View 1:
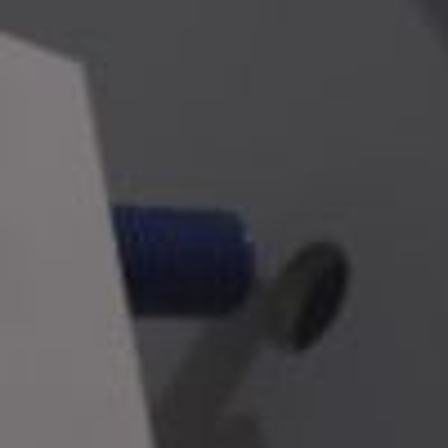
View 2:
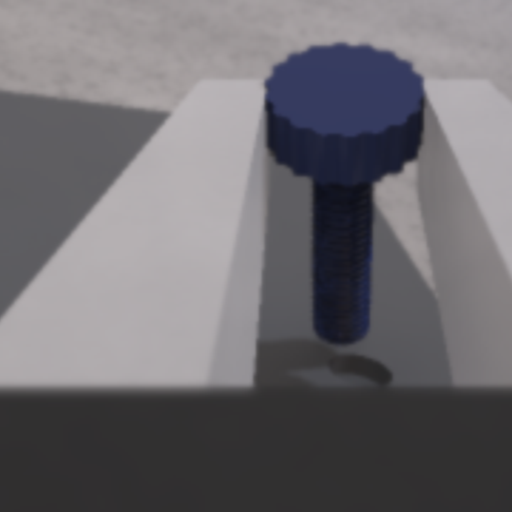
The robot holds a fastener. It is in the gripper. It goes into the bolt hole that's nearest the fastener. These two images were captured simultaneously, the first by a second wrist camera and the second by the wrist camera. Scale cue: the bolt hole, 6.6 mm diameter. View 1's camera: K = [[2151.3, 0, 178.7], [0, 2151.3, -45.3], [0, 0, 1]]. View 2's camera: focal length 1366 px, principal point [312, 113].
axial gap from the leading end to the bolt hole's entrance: 3 mm

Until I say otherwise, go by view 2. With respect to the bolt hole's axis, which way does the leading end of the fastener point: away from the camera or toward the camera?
away

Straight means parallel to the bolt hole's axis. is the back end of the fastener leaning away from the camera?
no

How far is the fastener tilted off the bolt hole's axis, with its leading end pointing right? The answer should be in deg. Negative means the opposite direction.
8

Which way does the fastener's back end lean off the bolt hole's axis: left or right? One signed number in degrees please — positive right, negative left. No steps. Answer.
-8
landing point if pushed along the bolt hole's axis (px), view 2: [334, 353]
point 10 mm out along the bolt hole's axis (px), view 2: [382, 279]
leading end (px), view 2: [340, 325]
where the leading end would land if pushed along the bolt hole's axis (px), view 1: [266, 288]
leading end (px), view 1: [224, 264]
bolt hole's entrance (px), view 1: [305, 296]

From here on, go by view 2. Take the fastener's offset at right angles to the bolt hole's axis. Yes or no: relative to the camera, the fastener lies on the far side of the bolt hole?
Yes

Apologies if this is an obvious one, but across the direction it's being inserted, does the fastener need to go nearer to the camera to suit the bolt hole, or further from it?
nearer

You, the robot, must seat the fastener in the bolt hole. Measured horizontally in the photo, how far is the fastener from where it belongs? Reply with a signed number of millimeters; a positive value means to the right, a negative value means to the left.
-3 mm
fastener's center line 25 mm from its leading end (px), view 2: [344, 128]
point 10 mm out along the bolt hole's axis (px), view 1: [164, 218]
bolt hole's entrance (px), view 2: [360, 370]
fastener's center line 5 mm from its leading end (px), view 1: [150, 262]
